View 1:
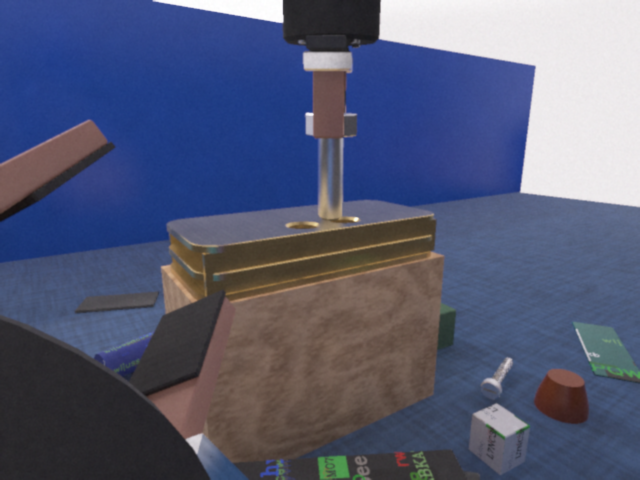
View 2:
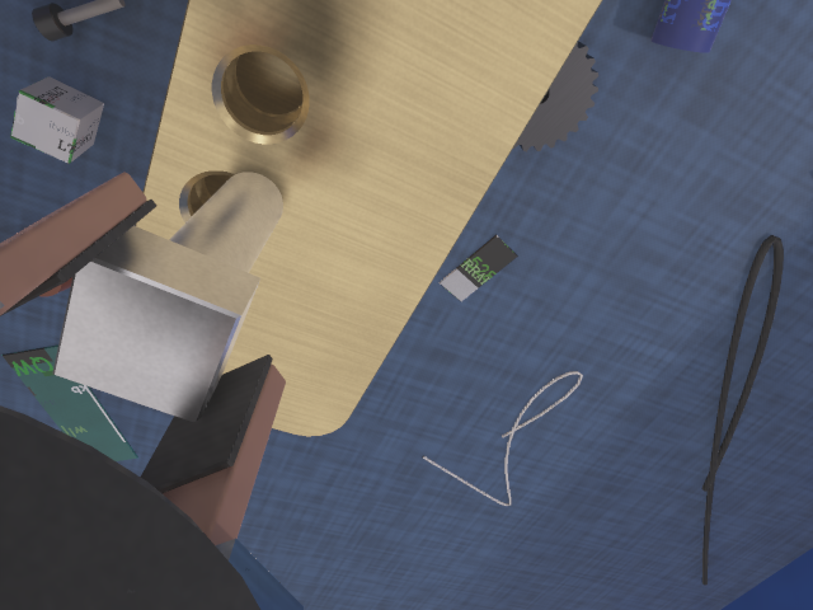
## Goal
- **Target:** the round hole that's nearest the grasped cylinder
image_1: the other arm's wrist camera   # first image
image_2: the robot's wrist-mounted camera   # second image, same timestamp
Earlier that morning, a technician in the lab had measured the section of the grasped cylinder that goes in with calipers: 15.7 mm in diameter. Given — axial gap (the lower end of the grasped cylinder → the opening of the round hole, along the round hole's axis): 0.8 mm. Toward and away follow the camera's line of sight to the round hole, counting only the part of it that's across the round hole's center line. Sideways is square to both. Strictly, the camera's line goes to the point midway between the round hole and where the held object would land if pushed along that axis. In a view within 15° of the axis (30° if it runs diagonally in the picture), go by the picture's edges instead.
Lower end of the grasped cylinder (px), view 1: (330, 218)
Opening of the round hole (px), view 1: (343, 219)
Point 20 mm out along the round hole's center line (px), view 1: (344, 190)
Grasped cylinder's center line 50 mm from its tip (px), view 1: (330, 142)
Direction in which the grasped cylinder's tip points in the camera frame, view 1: [0.00, 0.93, 0.36]
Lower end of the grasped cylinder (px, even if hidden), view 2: (254, 199)
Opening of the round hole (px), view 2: (223, 211)
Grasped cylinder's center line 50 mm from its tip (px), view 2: (184, 291)
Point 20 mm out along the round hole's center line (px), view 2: (204, 248)
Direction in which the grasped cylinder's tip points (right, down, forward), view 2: [0.00, -0.49, 0.87]
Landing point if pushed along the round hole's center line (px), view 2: (254, 198)
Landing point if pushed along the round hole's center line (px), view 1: (330, 219)
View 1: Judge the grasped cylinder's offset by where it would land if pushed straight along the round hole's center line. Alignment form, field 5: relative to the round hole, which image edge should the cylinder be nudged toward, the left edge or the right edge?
Right edge
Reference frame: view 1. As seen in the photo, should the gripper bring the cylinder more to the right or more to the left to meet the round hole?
It should bring it more to the right.
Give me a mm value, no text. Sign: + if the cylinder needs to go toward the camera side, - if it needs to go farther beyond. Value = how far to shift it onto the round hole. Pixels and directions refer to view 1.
1.2
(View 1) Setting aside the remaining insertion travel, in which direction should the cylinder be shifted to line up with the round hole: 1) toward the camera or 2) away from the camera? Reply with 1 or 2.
1
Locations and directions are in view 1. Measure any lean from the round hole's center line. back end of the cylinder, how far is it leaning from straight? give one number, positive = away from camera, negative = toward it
-6°
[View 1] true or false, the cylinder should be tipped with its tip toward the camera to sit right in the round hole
true
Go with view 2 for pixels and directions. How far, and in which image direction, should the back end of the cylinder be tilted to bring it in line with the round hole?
6° to the right
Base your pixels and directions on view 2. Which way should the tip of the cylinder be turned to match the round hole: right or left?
Left
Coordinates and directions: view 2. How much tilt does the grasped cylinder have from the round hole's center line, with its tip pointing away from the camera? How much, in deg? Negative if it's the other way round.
3
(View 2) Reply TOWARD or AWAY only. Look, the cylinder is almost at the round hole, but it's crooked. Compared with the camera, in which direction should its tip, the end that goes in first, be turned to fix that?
TOWARD
